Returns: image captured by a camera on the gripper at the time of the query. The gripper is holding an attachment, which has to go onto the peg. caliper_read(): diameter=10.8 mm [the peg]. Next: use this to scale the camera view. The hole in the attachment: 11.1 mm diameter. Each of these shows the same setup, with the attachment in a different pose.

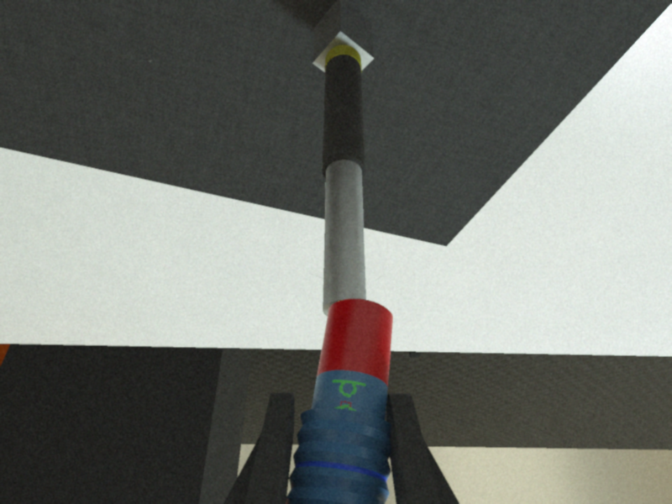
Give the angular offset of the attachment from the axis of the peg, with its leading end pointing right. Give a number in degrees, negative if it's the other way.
8

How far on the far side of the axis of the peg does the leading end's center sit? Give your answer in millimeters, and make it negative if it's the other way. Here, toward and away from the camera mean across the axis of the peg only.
-3.8

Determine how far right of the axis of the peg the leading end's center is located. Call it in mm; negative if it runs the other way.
3.8
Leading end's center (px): (360, 314)
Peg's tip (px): (344, 310)

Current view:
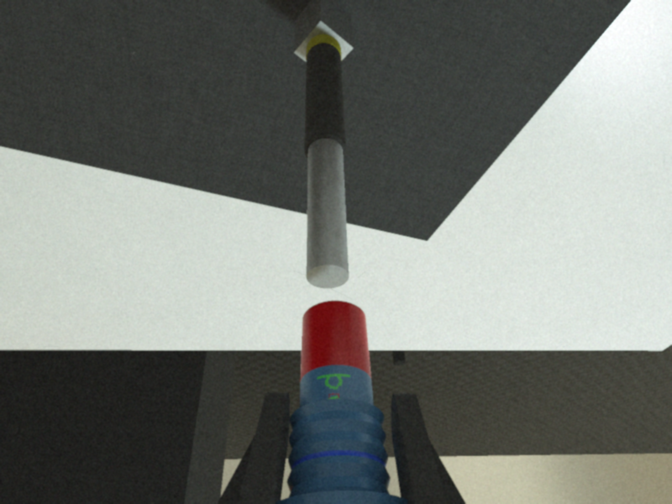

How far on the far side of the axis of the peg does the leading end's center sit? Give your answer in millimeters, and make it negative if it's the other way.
1.0

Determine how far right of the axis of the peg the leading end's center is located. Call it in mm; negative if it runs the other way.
1.4
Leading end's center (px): (334, 319)
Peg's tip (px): (327, 277)

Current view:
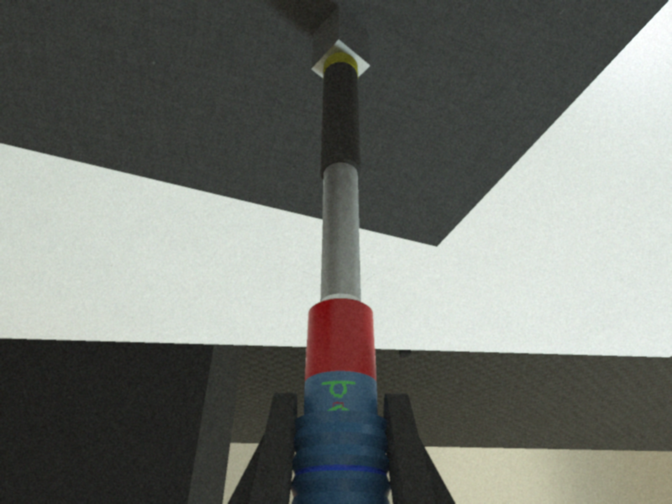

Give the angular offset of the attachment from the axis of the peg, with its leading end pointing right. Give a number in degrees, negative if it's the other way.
0

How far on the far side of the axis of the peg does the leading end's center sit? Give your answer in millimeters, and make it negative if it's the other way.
-10.2

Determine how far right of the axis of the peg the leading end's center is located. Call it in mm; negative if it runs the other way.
0.0
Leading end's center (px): (340, 313)
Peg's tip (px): (340, 303)

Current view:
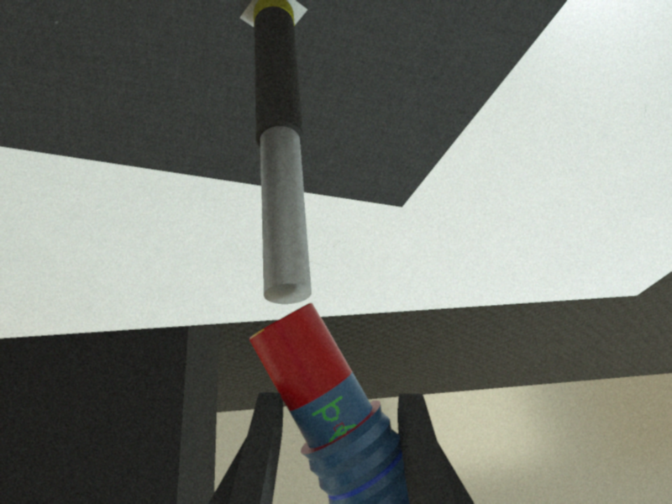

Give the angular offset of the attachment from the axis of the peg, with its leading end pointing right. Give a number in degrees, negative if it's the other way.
-27

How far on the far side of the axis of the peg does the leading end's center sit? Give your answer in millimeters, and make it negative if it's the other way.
-2.3

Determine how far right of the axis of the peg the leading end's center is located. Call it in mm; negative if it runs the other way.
-1.7
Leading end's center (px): (280, 320)
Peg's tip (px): (287, 294)
